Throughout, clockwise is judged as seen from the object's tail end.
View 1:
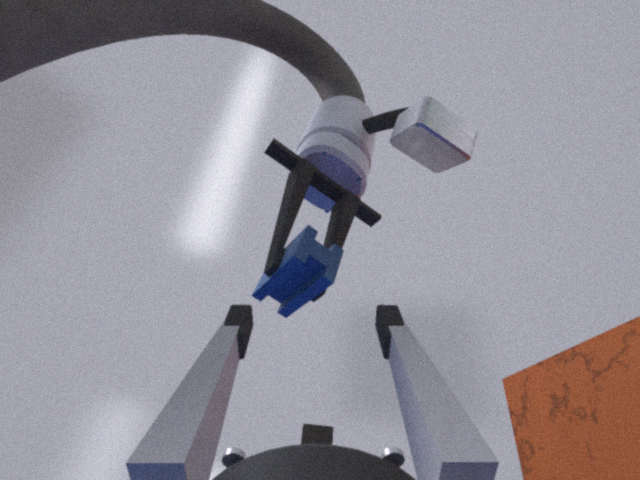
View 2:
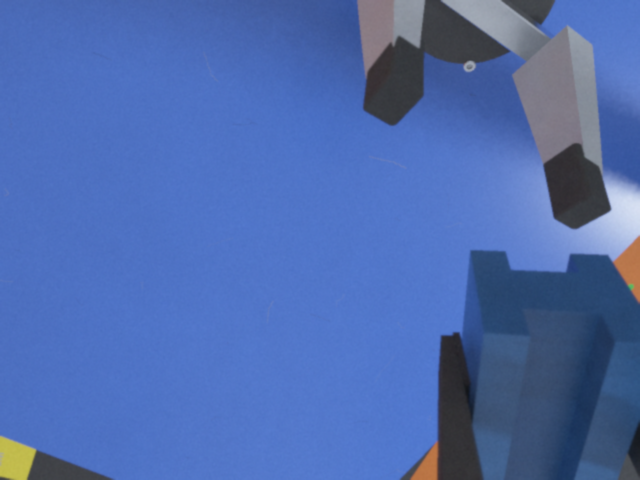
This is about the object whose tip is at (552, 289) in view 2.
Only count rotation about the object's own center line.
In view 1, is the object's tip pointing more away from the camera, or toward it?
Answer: Toward
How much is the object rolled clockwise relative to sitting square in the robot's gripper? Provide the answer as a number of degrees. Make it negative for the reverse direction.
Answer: -4
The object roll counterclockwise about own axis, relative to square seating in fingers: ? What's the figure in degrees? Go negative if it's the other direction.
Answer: +4
